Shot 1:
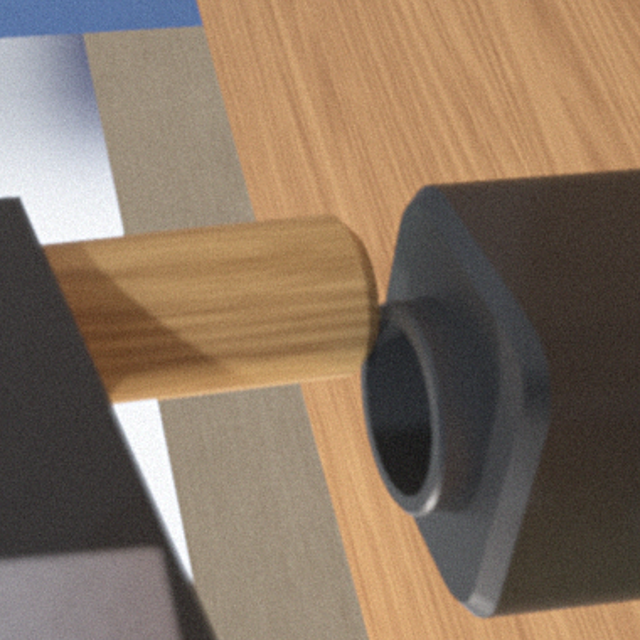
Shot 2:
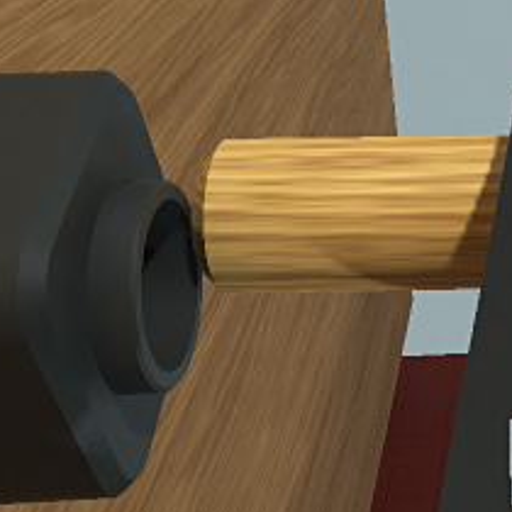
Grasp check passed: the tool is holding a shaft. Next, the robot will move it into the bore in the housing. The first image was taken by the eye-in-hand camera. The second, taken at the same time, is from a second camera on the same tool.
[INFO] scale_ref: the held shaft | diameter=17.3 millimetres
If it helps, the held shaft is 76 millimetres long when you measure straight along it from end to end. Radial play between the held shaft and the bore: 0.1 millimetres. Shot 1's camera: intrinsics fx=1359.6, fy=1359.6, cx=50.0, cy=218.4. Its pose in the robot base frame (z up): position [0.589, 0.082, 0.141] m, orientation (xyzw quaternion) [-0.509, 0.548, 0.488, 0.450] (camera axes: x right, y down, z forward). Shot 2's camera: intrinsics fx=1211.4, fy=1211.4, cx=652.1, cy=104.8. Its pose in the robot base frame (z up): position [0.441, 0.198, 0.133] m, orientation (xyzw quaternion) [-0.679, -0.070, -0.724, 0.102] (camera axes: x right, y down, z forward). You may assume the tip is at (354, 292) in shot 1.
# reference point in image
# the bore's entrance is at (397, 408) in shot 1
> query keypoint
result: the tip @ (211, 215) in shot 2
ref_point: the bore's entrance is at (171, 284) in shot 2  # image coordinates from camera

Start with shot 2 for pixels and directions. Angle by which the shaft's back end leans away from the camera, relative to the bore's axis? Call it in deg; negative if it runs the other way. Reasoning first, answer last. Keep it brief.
If it were straight, the shaft would be seen about 74° from end-on
It's seen about 72° from end-on
Its back end leans 74 - 72 = 2° toward the camera, so its tip points away from the camera
Final answer: -2
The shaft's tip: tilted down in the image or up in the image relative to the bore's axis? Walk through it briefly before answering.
Tip at (211, 215)
30 mm back along its center line: (478, 211)
If it were straight, that would be at (479, 204)
The difference has a component of 7.7 px down in the image
At about 8.8 px/mm, that's 7.7 / 8.8 = 0.9 mm
Its back end leans asin(0.9 / 30) = 2° that way, so its tip points up in the image
Final answer: Up
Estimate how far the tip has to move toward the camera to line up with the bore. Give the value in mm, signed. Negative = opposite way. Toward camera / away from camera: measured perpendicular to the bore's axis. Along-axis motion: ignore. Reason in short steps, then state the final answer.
Shot 2: tip at (211, 215), bore at (171, 284)
Shot 1: tip at (354, 292), bore at (397, 408)
Let g be the gap along the axis, d the offset away from shot 2's camera, and s the offset downward in shot 2
s ≈ -7.1 mm
In shot 2 it looks 4.1 mm out along the axis: 0.95 g + 0.31 d + 0.01 s = 4.1
In shot 1 it looks -12.5 mm across the axis (down is positive): -1.0 d + 0.02 s = -12.5
Solving: g = 0.4 mm, d = 12.4 mm
Final answer: 12.4
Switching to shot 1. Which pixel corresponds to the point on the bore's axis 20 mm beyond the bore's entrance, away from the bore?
(201, 427)
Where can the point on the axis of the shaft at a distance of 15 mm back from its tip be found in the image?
(217, 308)
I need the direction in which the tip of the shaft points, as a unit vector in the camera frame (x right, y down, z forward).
[0.98, -0.10, 0.15]
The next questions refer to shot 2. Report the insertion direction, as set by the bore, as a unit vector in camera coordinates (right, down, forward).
[-1.00, 0.04, -0.07]
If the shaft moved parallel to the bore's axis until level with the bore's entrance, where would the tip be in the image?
(207, 216)
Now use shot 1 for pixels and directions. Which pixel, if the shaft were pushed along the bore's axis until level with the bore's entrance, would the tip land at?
(358, 292)
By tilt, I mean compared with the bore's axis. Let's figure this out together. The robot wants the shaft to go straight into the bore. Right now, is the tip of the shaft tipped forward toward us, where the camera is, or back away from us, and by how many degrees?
Back away from us, 2 degrees.
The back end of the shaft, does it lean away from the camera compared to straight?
No
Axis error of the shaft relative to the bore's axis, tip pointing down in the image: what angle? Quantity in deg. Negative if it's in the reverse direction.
-2
